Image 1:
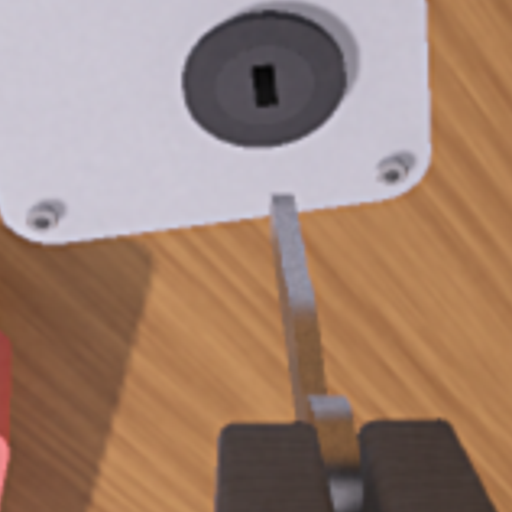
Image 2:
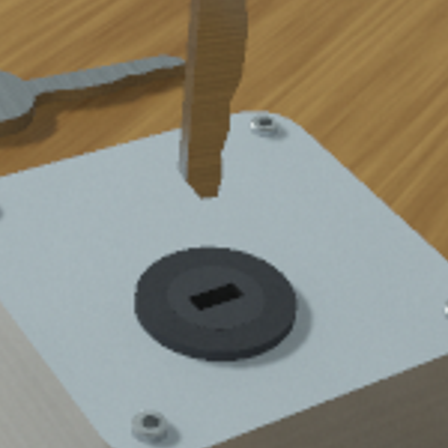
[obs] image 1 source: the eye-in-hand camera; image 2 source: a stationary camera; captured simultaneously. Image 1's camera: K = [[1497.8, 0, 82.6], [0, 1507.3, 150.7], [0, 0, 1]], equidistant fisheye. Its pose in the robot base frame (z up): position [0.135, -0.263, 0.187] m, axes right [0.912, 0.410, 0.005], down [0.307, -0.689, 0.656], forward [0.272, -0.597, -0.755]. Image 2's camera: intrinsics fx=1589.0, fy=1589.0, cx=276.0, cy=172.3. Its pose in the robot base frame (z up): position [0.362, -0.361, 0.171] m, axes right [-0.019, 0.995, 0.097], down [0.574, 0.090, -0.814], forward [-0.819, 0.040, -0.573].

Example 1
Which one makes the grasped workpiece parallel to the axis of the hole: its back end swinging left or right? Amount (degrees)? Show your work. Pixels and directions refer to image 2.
Tip at (205,191)
20 mm back along its center line: (218,50)
If it were straight, that would be at (218,49)
The difference has a component of 0.0 px right
At about 8.81 px/mm, that's 0.0 / 8.81 = 0.0 mm
Its back end leans asin(0.0 / 20) = 0° that way
Answer: 0°
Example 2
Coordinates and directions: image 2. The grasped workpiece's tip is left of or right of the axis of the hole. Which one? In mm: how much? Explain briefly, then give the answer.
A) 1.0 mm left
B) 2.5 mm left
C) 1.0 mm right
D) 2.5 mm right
Tip at (205,191), hole at (216,297)
Gap along the axis ≈ 17.7 mm
Pushed straight in, it lands at (195,303)
Its miss has a component of 19.8 px left
Scale that way ≈ 7.83 px/mm
Offset = 19.8 / 7.83 = 2.5 mm
Answer: B
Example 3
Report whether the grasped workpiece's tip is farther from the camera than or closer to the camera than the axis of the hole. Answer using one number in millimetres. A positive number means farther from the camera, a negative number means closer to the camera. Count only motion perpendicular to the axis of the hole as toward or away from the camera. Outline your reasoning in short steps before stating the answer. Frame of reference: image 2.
Image 2: tip at (205,191), hole at (216,297)
Image 1: tip at (281,199), hole at (264,85)
Let g be the gap along the axis, d the offset away from image 2's camera, and s the offset to the right in image 2
s ≈ -2.5 mm
In image 2 it looks 12.5 mm out along the axis: 0.77 g + 0.64 d + 0.01 s = 12.5
In image 1 it looks 13.5 mm out along the axis: 0.63 g - 0.45 d - 0.63 s = 13.5
Solving: g = 17.7 mm, d = -1.7 mm
Answer: -1.7
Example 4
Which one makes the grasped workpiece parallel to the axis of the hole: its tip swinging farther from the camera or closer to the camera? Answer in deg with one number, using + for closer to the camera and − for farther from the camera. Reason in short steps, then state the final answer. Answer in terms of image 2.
Tip at (205,191)
20 mm back along its center line: (218,50)
If it were straight, that would be at (218,49)
The difference has a component of 0.6 px closer to the camera
At about 4.51 px/mm, that's 0.6 / 4.51 = 0.1 mm
Its back end leans asin(0.1 / 20) = 0° that way
Answer: 0
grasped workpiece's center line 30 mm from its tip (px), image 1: (311,397)
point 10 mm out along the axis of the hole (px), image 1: (273,137)
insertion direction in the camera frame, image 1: [0.00, -0.66, 0.75]
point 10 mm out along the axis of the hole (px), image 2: (222,235)
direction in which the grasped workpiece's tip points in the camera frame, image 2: [-0.10, 0.81, 0.58]
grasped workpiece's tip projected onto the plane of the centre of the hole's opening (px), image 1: (267,104)
